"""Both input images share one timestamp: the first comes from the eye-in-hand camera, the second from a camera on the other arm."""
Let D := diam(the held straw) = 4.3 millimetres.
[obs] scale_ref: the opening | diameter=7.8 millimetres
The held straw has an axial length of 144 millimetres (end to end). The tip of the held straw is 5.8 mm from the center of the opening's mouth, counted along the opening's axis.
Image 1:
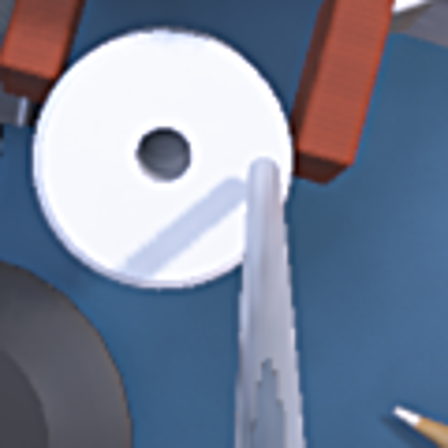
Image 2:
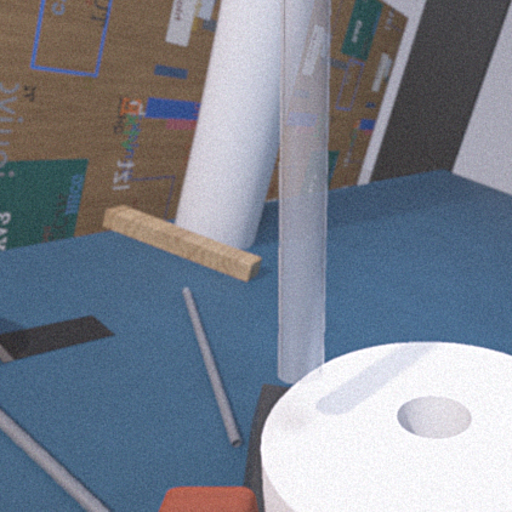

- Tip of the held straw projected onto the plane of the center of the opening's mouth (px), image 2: [303, 427]

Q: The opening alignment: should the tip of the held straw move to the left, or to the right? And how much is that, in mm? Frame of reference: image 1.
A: Left, 13.2 mm

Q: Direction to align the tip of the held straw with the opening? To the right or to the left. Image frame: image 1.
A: Left
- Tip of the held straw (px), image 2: [301, 373]
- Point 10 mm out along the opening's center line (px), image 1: [163, 162]
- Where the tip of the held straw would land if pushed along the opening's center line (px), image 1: [261, 167]

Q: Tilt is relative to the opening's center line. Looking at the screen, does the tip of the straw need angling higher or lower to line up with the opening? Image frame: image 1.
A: Lower

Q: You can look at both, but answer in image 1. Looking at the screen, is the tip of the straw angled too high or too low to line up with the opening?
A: Too high
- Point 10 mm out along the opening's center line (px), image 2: [435, 324]
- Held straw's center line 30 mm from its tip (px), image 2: [305, 56]

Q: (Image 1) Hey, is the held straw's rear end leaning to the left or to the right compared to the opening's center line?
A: Left

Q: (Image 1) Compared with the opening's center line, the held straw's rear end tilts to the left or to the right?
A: Left
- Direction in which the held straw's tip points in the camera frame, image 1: [0.06, -0.17, 0.98]

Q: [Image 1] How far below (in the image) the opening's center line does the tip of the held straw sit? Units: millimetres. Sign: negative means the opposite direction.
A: 1.7

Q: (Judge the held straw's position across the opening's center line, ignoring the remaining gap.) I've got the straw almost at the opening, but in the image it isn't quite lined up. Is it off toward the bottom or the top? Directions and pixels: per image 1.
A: bottom
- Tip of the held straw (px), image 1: [263, 172]
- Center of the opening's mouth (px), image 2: [434, 415]
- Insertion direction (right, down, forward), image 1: [0.01, -0.13, 0.99]
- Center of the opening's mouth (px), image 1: [163, 155]

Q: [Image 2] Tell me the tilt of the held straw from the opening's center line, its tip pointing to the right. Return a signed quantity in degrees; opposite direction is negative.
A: -2

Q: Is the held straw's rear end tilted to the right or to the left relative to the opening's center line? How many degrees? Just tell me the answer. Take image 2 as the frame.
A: Right, 2°
